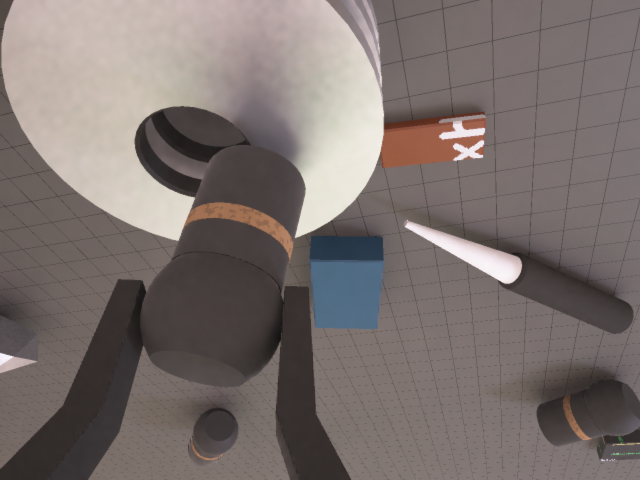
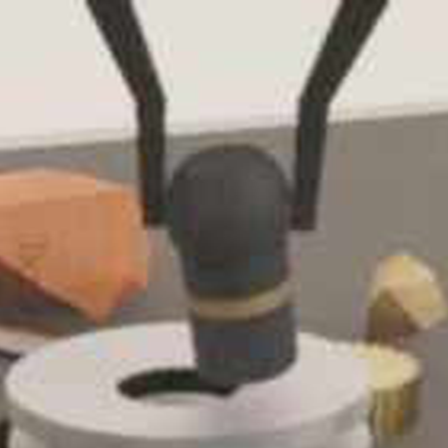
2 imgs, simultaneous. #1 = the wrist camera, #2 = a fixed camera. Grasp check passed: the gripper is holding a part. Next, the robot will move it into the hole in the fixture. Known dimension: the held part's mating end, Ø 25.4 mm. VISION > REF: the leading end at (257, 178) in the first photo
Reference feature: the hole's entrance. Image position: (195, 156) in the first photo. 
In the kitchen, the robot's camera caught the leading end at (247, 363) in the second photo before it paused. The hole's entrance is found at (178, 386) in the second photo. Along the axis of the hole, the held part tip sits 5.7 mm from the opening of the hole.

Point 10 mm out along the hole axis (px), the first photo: (187, 183)
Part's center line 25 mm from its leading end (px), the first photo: (231, 262)
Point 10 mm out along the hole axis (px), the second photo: (178, 345)
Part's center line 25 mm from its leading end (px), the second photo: (235, 265)
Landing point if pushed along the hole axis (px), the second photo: (247, 386)
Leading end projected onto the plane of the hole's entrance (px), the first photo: (260, 163)

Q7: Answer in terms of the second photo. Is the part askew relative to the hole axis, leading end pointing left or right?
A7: Right

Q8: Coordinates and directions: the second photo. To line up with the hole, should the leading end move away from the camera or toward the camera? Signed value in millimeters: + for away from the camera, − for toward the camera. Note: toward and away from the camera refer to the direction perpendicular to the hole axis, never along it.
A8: 1.1

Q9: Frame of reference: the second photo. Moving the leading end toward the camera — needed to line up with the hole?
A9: No

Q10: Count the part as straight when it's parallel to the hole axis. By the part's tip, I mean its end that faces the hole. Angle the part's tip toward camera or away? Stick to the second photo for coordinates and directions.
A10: toward

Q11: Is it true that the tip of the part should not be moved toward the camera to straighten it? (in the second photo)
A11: No

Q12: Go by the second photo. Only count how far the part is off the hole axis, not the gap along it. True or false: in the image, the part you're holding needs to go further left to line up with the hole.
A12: True

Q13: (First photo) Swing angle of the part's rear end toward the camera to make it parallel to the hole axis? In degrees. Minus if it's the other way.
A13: 9
